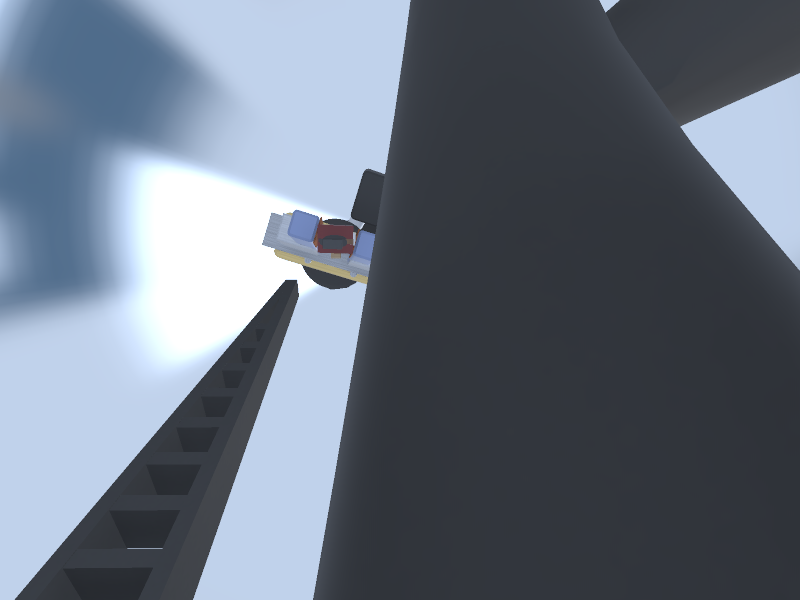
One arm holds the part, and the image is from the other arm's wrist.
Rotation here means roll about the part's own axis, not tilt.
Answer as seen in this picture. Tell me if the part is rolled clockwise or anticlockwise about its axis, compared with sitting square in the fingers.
Anticlockwise
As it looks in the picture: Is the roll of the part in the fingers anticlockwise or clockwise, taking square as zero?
Anticlockwise
